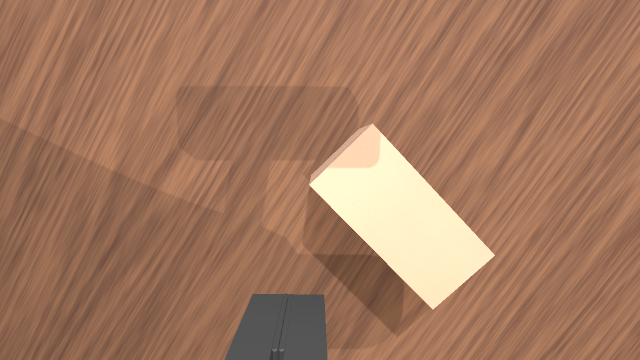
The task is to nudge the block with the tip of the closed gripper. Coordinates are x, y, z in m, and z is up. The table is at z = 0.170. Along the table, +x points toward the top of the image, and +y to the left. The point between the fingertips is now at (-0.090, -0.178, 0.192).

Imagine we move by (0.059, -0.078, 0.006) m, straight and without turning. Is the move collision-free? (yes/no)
no

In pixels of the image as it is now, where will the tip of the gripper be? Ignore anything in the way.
(508, 173)

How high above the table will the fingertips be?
0.028 m
